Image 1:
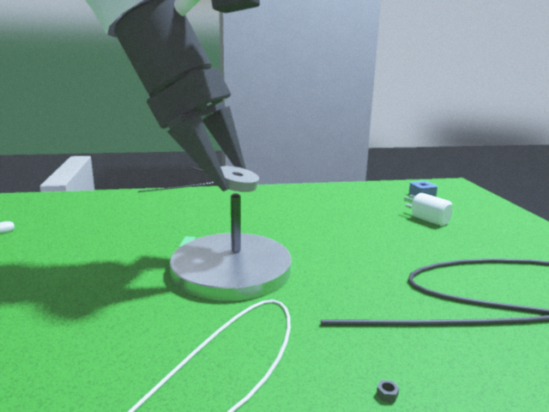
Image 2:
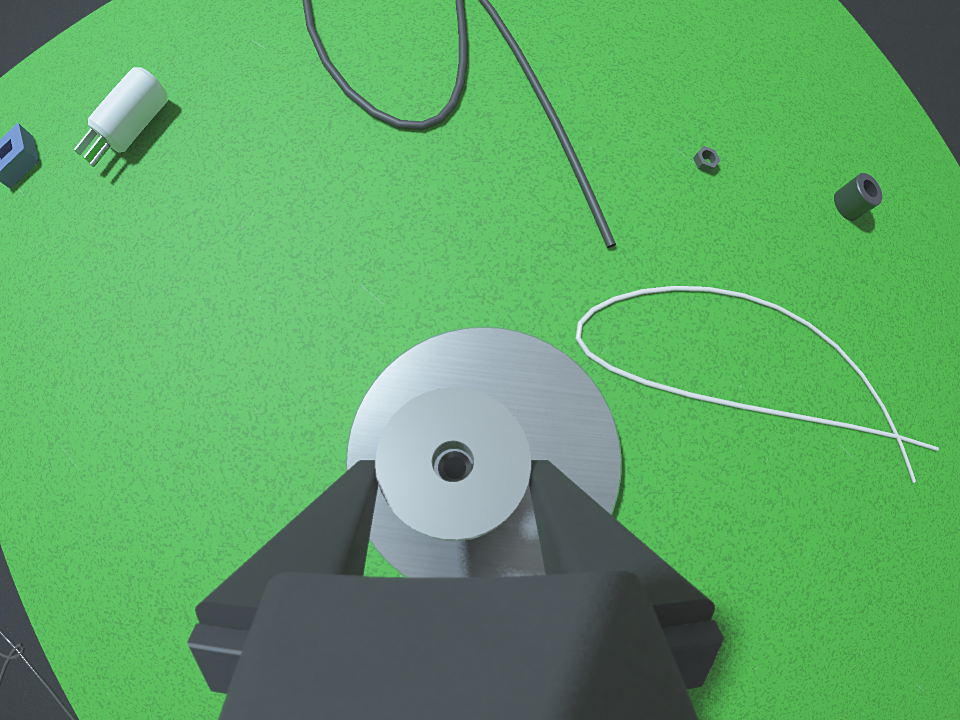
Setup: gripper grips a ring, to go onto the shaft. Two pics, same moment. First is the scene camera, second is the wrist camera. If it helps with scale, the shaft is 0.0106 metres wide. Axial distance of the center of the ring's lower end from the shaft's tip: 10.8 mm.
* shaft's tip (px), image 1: (235, 194)
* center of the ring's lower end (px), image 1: (235, 183)
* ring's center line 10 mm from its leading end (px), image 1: (237, 174)
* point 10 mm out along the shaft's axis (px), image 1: (235, 184)
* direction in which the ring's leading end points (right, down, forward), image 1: [-0.22, 0.92, 0.34]
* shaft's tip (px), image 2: (454, 467)
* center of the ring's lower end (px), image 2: (454, 468)
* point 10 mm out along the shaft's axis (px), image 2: (454, 468)
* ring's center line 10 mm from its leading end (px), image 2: (452, 461)
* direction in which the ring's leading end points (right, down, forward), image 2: [-0.02, 0.37, 0.93]
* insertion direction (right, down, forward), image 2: [-0.06, 0.18, 0.98]
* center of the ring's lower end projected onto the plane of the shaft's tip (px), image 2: (454, 467)
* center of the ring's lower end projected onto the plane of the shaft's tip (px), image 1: (235, 194)

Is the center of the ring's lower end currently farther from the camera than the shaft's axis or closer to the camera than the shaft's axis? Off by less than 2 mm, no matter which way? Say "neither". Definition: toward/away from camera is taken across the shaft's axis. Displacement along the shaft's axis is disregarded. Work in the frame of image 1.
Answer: neither

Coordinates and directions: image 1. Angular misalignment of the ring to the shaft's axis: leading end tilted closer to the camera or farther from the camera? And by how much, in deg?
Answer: 2.8 deg farther

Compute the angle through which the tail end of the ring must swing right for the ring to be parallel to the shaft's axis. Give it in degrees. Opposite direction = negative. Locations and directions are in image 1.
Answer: -11.4
